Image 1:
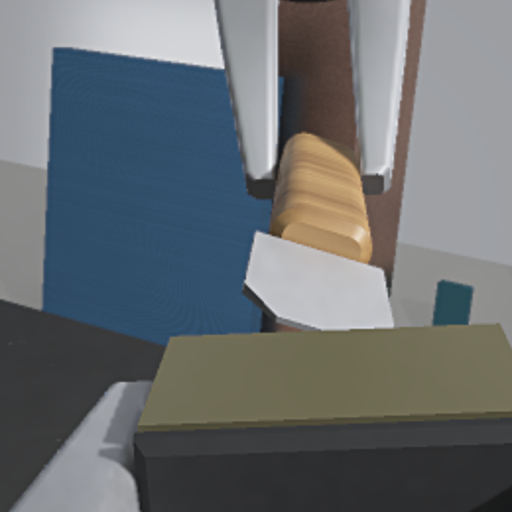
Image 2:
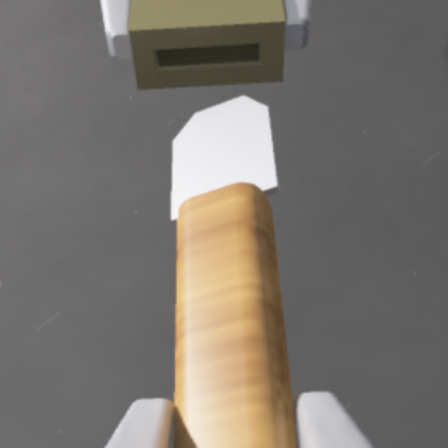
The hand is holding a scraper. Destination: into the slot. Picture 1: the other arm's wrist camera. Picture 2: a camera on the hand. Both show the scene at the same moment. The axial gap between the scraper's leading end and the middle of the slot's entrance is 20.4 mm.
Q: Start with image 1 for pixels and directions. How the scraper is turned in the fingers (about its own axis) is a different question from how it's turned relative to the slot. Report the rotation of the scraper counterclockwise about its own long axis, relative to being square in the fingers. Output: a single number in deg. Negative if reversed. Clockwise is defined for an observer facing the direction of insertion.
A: 20
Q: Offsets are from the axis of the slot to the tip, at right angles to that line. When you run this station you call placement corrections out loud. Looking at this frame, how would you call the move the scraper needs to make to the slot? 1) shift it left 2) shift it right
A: 2
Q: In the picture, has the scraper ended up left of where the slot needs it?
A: Yes
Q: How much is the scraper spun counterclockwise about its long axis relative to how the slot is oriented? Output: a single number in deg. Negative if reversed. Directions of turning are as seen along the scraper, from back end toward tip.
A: 20
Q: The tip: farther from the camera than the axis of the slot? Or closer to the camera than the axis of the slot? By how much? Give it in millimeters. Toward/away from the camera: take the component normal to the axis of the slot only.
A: 0 mm
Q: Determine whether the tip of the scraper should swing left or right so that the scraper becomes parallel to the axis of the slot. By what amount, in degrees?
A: 0 degrees
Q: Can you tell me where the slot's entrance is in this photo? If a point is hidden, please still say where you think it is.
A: (337, 396)
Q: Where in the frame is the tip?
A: (318, 331)
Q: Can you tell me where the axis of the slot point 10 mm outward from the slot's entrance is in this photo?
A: (336, 360)
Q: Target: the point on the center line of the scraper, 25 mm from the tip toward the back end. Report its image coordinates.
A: (318, 271)
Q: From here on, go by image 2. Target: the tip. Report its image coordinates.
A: (219, 106)
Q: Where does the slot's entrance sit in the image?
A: (208, 57)
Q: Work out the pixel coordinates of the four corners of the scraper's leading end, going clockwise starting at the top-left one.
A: (195, 113), (243, 95), (244, 98), (196, 116)
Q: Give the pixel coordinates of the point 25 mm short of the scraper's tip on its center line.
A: (223, 177)
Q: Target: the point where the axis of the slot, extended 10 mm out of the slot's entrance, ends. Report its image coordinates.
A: (209, 79)
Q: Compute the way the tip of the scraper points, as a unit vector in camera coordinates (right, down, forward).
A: [-0.01, -0.77, 0.64]
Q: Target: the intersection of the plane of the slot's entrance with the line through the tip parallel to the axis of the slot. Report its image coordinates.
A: (217, 57)
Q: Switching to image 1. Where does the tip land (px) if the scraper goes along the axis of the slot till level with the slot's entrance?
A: (318, 399)
